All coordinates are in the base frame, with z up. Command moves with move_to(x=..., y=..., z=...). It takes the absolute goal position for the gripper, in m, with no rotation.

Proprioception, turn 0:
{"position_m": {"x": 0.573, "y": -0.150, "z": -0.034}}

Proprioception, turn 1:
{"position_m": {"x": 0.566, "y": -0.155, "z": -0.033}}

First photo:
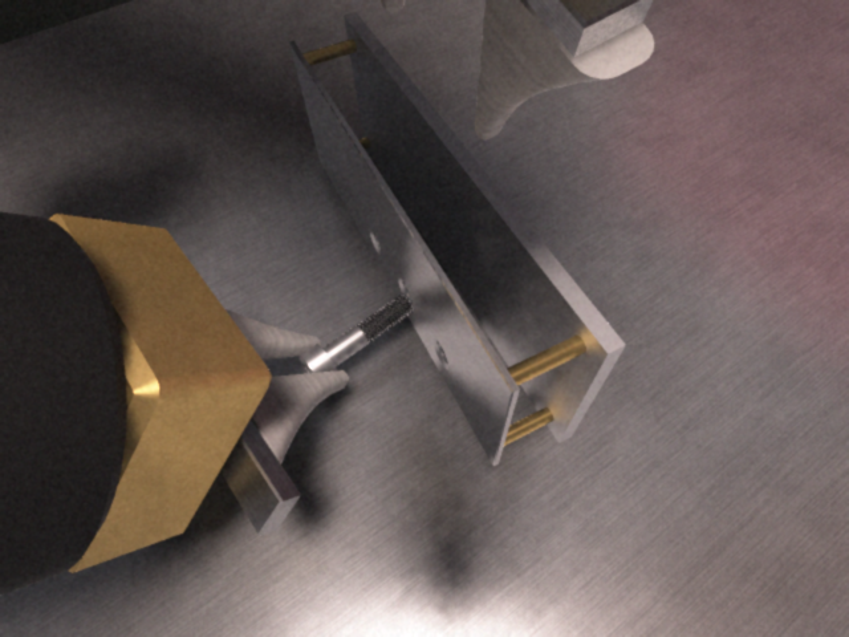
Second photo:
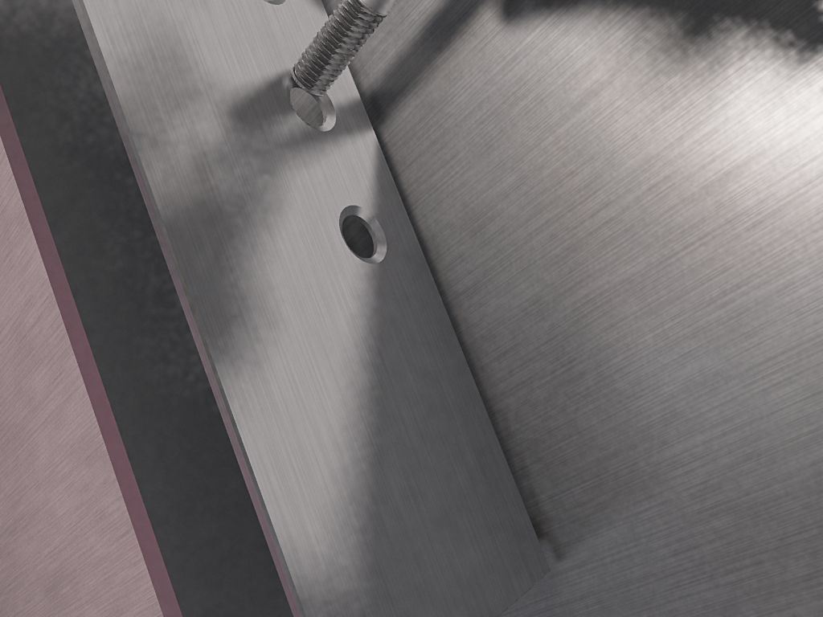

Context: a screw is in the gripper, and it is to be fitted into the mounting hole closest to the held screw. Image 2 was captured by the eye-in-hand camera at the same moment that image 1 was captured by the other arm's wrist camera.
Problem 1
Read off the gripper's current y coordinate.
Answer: -0.155 m
